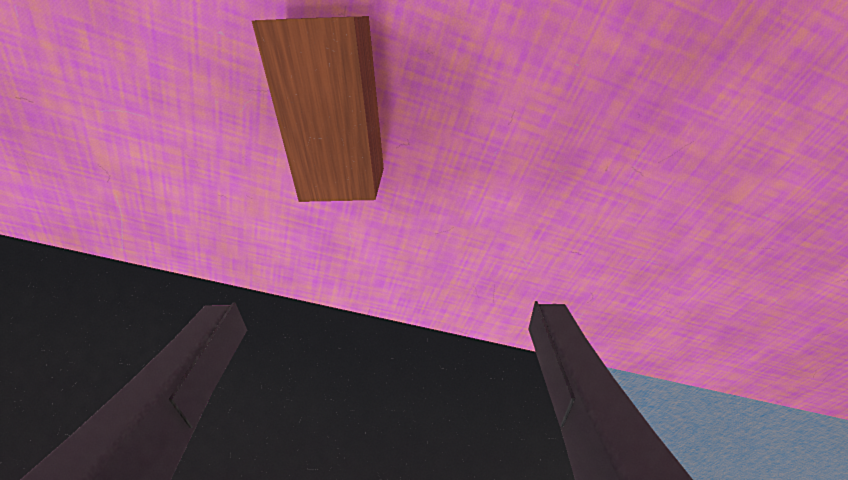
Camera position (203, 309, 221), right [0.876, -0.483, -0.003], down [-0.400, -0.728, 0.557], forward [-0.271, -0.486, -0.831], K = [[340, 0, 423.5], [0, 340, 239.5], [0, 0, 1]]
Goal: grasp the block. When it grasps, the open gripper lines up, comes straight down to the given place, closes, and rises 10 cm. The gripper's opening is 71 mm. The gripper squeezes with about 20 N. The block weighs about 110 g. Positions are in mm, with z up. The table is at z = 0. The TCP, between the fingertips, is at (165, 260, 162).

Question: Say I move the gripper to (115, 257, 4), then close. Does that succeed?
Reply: Yes.

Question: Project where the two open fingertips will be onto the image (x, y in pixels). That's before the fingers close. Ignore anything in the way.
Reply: (294, 169) and (400, 168)
